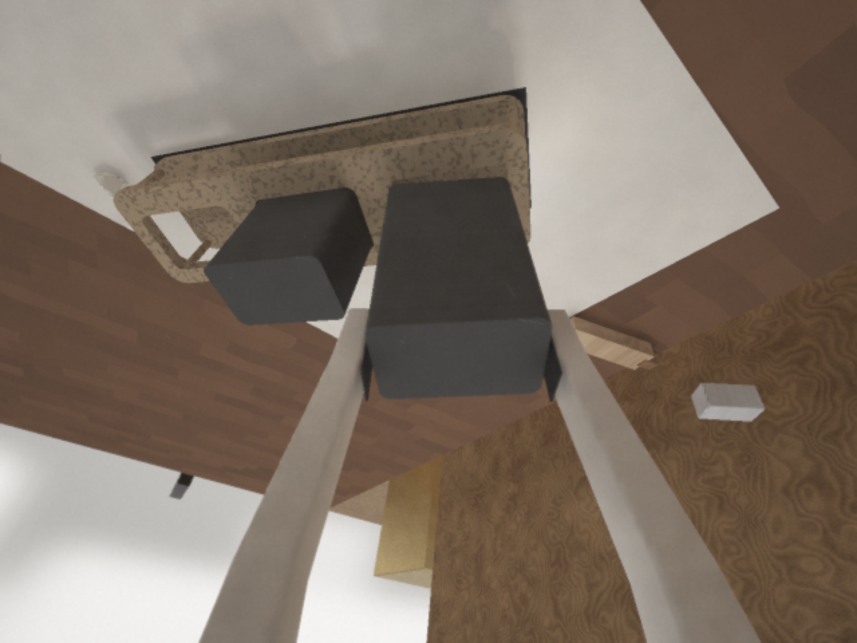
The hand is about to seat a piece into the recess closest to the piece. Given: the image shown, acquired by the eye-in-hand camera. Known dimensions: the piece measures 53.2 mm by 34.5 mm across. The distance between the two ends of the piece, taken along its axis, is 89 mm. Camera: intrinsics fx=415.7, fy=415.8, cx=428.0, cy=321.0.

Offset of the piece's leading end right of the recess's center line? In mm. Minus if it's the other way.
0.0

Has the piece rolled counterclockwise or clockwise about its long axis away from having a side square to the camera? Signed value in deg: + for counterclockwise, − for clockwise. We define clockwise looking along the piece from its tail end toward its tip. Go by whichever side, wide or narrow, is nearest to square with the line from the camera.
-1

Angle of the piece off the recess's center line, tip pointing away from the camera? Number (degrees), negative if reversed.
3

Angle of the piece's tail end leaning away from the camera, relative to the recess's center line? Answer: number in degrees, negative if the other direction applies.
-3

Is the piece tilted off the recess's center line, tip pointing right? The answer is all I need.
No

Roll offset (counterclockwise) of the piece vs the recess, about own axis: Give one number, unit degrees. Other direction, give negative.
-8

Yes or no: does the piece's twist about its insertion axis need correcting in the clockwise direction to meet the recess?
No

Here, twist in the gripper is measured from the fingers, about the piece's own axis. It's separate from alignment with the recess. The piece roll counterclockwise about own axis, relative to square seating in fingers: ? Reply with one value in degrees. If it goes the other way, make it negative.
4
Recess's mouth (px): (451, 209)
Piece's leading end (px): (449, 216)
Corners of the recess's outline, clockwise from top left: (385, 181), (507, 163), (512, 235), (404, 246)
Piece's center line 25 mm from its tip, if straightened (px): (444, 247)
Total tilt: 7°
